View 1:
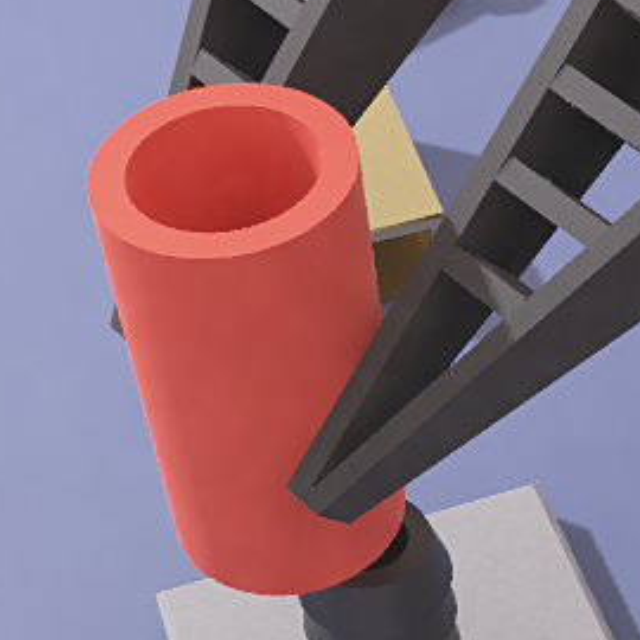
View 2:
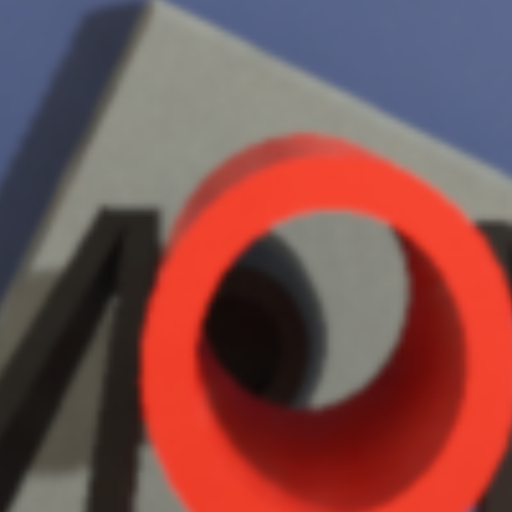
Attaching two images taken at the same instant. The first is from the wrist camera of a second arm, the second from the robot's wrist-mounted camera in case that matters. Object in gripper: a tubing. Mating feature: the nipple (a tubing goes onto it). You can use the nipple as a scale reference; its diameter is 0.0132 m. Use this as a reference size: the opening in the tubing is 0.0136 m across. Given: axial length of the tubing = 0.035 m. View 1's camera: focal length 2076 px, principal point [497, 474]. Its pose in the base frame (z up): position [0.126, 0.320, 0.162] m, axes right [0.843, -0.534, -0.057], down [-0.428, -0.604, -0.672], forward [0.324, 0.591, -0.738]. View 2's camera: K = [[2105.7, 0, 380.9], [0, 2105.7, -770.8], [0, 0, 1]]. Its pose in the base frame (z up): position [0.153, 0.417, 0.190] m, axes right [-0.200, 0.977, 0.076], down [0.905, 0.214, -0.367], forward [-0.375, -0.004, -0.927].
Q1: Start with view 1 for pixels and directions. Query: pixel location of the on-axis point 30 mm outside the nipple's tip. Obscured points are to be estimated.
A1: [324, 265]
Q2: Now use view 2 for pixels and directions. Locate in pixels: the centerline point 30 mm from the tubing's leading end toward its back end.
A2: [326, 347]
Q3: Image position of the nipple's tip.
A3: [231, 351]
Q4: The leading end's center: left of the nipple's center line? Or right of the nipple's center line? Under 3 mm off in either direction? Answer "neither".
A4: Right
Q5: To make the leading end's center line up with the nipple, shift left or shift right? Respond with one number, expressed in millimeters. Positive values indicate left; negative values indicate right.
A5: +4
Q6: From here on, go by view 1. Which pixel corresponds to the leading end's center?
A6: [291, 508]
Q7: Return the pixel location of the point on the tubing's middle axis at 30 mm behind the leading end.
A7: [235, 225]
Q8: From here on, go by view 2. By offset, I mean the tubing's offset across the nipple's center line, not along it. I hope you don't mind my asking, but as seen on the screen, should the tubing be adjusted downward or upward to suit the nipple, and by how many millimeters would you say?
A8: Downward, 4 mm
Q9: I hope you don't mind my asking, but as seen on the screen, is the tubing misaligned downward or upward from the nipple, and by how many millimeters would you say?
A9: Upward, 4 mm
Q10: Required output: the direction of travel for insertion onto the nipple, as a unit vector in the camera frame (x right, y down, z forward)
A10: [-0.08, 0.37, 0.93]
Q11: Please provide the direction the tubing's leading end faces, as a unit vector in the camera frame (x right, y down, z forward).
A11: [-0.08, 0.37, 0.93]
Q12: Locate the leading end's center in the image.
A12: [302, 289]
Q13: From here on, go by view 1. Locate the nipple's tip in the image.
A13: [368, 539]
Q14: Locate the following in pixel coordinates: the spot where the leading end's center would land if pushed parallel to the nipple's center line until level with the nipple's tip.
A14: [296, 537]
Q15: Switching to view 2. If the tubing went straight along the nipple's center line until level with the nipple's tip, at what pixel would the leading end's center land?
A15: [300, 284]
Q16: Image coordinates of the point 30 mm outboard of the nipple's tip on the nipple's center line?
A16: [237, 423]
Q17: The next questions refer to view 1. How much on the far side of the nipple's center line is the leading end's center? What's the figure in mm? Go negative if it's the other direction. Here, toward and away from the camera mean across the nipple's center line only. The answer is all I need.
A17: +2
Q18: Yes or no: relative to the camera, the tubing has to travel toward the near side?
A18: Yes
